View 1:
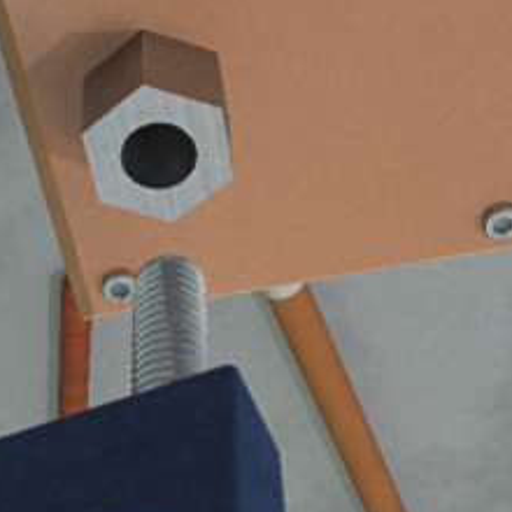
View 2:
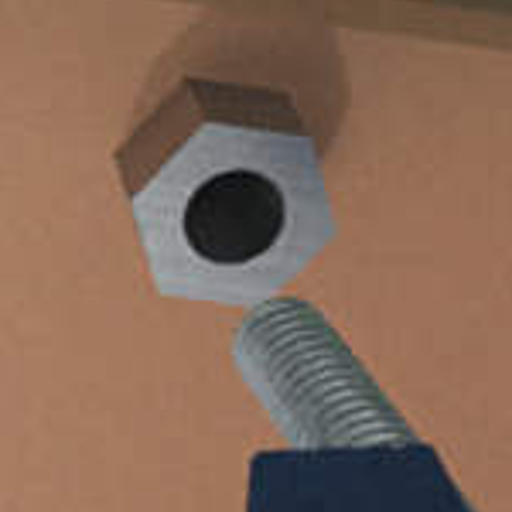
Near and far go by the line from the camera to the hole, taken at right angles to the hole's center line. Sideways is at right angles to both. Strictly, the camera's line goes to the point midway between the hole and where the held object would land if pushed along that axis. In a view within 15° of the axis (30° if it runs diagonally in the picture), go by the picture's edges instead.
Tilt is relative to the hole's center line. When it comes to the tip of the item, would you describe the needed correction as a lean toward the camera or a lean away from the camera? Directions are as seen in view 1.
Toward
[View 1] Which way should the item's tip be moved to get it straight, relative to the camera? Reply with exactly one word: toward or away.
toward
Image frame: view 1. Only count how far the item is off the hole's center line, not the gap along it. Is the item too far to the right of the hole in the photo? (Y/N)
Y
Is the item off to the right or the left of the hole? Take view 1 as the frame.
It's off to the right.
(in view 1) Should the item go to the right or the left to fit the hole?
It should go to the left.
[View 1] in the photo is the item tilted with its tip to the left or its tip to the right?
right
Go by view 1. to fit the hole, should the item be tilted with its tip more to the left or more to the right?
left
